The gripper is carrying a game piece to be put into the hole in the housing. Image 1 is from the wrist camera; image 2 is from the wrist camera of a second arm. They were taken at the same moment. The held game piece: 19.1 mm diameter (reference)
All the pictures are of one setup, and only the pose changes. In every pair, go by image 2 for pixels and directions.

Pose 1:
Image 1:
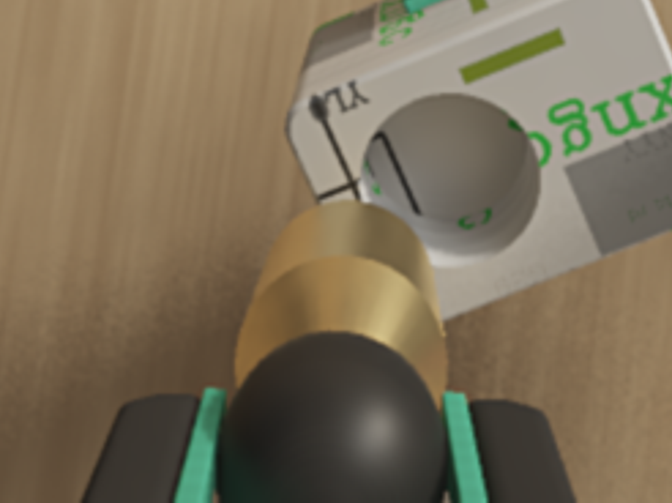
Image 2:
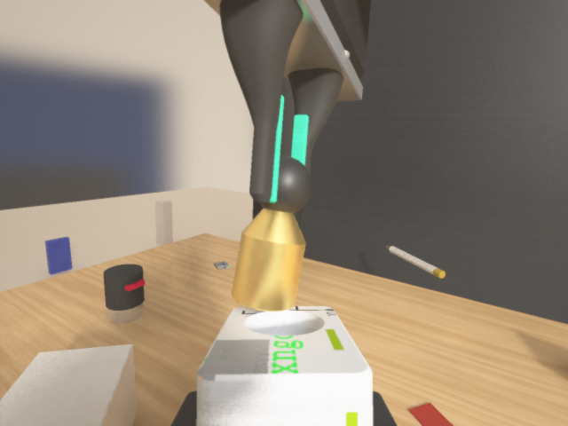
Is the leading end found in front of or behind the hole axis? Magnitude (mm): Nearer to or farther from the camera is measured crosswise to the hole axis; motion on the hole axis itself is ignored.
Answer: 14.9 mm behind

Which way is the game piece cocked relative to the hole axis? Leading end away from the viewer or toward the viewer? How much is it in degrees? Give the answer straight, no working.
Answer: 5° away

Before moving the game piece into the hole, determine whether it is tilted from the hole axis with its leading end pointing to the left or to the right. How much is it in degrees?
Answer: 10° left

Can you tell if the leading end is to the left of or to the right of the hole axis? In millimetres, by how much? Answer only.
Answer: 5.8 mm left
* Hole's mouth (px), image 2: (284, 321)
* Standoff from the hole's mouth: 1.9 mm

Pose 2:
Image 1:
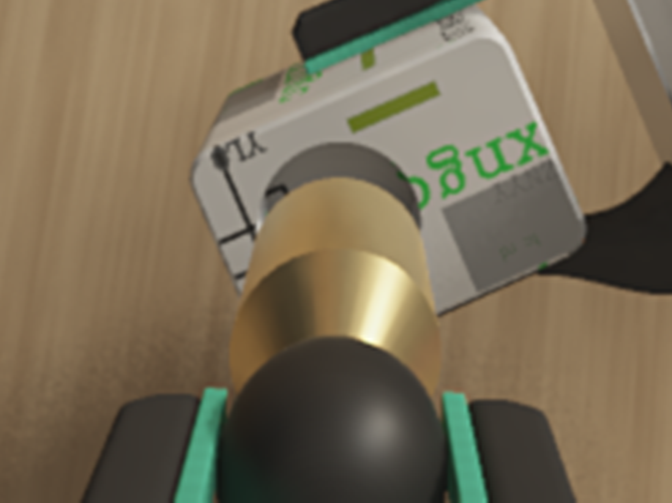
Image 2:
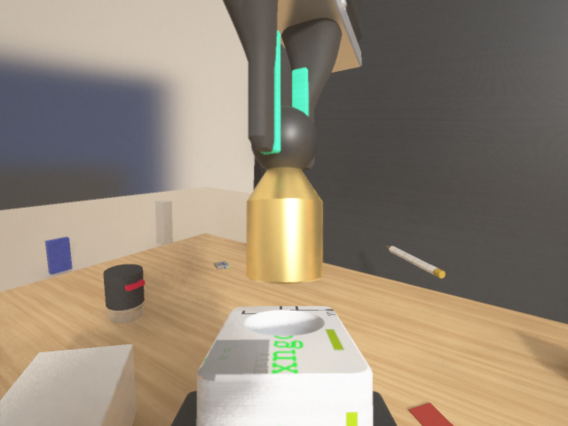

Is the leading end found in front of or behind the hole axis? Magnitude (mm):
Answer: 0.0 mm

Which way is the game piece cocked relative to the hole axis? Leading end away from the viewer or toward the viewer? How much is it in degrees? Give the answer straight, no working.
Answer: 0°

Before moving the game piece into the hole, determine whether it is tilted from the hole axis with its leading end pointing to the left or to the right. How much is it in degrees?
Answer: 0°

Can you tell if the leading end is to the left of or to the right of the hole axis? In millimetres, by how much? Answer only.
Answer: 0.0 mm
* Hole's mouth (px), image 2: (284, 321)
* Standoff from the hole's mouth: 11.1 mm

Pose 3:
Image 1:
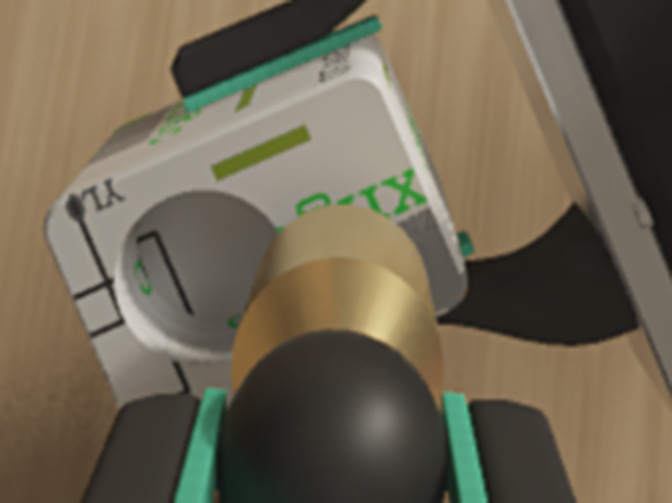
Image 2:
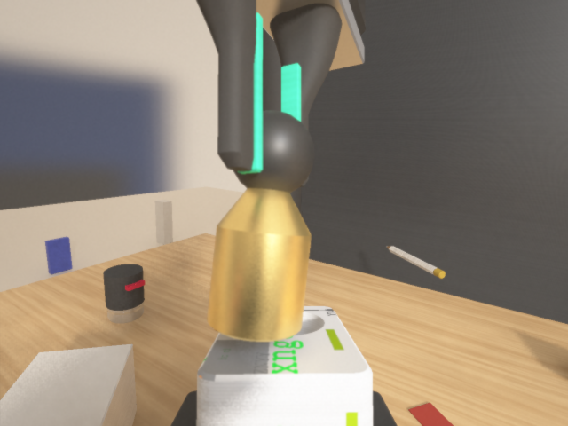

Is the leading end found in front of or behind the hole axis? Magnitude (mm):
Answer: 14.3 mm in front

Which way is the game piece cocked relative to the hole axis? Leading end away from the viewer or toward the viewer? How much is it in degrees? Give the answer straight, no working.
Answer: 2° away

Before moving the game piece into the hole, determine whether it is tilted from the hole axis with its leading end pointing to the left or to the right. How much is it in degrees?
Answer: 6° left

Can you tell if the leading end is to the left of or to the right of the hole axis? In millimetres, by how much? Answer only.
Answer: 6.6 mm left
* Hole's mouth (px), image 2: (284, 321)
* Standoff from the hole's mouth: 4.3 mm

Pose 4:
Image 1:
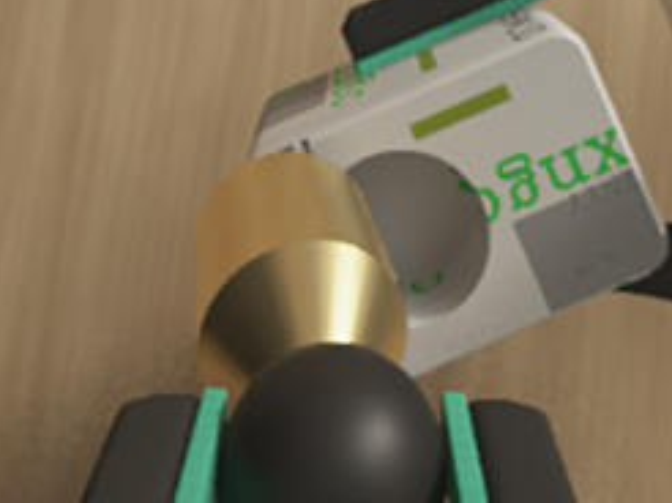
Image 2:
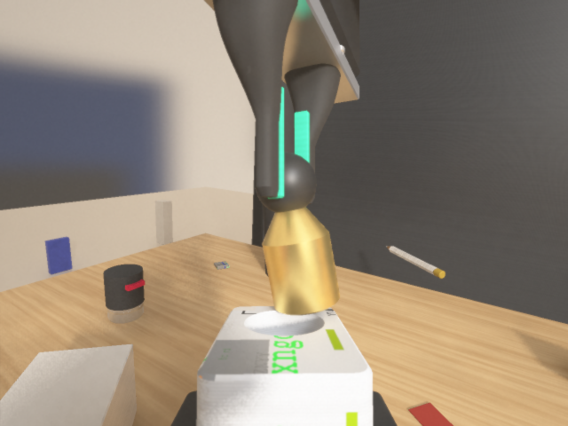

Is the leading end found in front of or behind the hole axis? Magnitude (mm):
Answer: 11.7 mm behind

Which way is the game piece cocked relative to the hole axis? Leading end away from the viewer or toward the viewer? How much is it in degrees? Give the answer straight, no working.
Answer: 7° away

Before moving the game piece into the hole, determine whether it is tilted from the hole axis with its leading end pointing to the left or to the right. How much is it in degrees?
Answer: 10° right

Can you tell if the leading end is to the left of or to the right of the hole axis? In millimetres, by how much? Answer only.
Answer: 6.0 mm right
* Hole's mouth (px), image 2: (284, 321)
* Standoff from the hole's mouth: 2.1 mm

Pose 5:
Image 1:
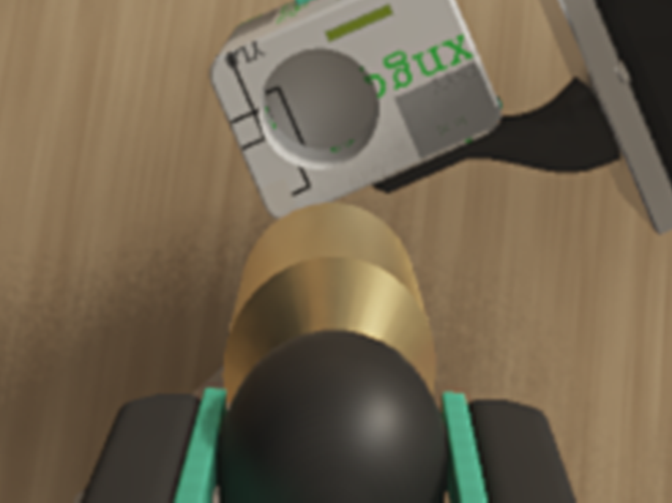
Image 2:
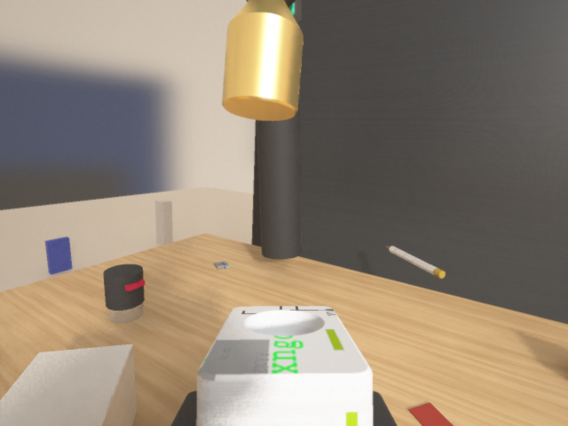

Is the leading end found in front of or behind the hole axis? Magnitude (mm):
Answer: 0.1 mm in front

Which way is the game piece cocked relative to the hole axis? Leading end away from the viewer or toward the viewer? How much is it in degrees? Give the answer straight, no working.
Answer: 4° away

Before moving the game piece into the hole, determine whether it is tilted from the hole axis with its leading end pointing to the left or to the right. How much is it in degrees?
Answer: 4° left

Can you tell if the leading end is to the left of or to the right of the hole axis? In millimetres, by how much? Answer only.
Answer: 6.2 mm left
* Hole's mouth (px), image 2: (284, 321)
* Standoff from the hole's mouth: 53.0 mm
